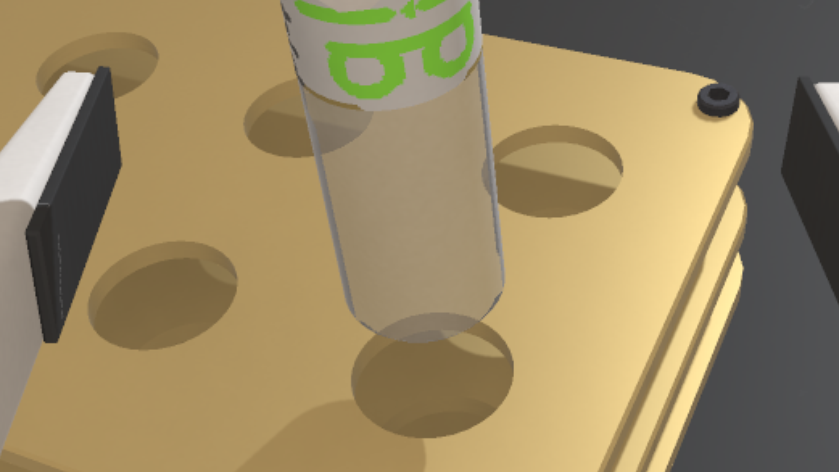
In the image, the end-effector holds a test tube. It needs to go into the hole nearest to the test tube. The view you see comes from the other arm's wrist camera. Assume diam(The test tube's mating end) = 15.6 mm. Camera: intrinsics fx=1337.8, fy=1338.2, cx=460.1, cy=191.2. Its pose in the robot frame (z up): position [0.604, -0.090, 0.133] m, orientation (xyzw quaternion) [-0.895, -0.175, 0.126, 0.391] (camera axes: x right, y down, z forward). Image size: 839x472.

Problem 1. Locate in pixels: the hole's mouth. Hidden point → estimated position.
(432, 372)
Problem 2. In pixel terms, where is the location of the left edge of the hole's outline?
(351, 385)
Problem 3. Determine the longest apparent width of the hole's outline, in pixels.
163 px
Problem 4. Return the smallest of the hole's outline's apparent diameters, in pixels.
124 px
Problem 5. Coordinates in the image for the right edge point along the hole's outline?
(512, 359)
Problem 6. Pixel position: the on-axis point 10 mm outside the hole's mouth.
(421, 305)
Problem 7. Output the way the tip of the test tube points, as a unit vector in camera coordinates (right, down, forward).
[0.09, 0.74, 0.67]
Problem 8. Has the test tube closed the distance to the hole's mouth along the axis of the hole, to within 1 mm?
no
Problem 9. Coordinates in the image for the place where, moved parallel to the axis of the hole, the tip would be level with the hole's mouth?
(438, 371)
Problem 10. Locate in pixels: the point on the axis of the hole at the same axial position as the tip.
(419, 288)
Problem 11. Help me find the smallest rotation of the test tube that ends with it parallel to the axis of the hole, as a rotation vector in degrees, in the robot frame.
[0, 0, 0]
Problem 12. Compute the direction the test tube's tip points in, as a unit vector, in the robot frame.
[0.00, 0.01, -1.00]
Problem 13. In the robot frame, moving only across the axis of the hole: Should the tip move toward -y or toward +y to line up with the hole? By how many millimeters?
0 mm
